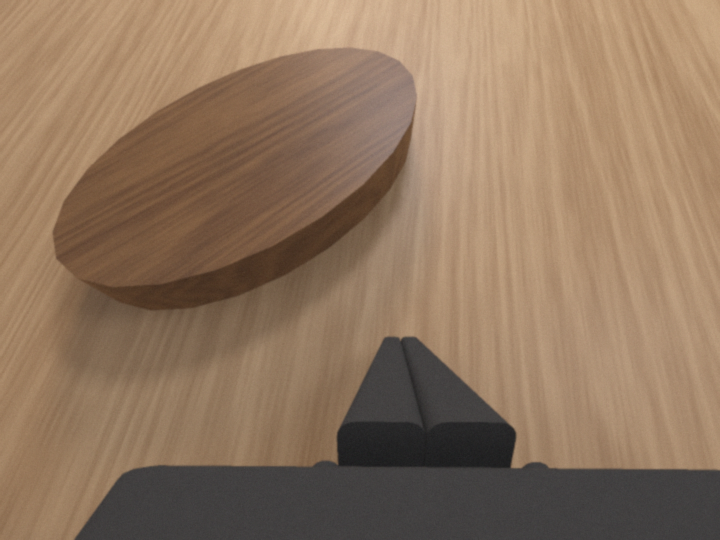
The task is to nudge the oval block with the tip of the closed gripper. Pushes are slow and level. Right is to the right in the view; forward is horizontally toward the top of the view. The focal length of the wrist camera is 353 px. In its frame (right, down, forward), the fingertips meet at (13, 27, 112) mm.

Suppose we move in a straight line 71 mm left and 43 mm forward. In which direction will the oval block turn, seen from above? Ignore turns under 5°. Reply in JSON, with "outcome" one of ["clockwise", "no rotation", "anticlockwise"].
{"outcome": "clockwise"}

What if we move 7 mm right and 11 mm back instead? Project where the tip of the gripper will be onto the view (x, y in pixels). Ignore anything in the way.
(424, 393)

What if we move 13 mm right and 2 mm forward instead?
(441, 350)
